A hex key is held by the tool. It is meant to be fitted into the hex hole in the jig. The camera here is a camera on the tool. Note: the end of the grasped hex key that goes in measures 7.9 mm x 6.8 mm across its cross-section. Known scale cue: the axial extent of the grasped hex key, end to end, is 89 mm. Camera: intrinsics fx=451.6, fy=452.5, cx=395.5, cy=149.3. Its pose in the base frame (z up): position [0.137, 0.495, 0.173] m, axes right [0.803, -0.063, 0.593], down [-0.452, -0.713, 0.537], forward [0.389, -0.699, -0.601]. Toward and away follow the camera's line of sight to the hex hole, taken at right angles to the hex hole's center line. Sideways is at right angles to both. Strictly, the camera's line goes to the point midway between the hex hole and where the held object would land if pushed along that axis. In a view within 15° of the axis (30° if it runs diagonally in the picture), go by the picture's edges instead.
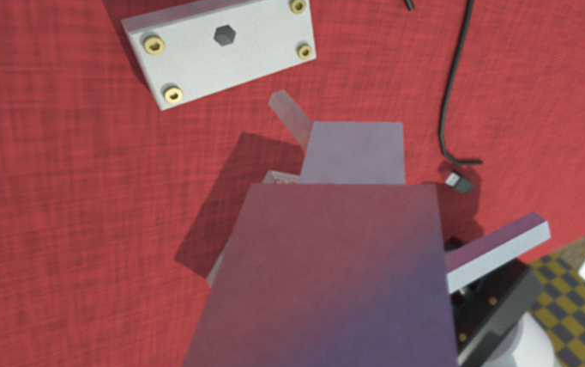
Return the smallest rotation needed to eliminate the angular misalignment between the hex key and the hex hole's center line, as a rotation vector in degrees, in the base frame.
[5, 3, 0]
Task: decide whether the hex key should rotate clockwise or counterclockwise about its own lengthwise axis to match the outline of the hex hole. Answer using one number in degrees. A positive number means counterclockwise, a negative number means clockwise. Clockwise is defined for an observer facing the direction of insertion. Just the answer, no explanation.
+4
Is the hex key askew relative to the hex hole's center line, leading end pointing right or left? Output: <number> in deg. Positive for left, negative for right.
-1
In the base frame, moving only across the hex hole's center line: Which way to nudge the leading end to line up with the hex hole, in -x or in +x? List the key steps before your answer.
Move right ≈ 1.5 mm, along [0.93, 0.36, 0.00]
Move away from the camera ≈ -9.0 mm, along [0.36, -0.93, 0.00]
x: 1.5 × 0.93 + -9.0 × 0.36 = -1.8 mm
Answer: -x
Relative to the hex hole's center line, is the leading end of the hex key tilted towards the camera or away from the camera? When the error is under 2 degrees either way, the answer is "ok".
away
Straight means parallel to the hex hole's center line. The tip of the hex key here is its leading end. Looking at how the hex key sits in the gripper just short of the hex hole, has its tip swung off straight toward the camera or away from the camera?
Its tip has swung 6° away from the camera.
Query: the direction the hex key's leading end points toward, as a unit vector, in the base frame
[0.06, -0.08, -0.99]
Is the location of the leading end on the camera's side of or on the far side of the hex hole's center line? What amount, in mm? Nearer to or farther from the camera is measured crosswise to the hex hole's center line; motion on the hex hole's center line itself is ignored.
far side, 9.0 mm
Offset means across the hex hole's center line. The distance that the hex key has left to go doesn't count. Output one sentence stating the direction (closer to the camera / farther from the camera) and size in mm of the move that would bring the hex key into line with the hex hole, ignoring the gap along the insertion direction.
Move it 9.0 mm closer to the camera.
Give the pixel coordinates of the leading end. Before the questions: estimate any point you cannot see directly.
(279, 100)
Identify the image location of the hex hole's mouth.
(224, 35)
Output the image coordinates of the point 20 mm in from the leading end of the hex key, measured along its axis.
(303, 129)
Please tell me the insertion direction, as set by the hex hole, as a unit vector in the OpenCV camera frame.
[-0.59, -0.54, 0.60]
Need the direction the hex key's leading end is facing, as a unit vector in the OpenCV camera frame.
[-0.54, -0.50, 0.68]
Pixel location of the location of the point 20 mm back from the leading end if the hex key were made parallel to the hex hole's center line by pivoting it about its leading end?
(308, 131)
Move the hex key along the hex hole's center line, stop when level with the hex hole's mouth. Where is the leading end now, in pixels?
(237, 55)
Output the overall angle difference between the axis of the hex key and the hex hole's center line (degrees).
6 degrees
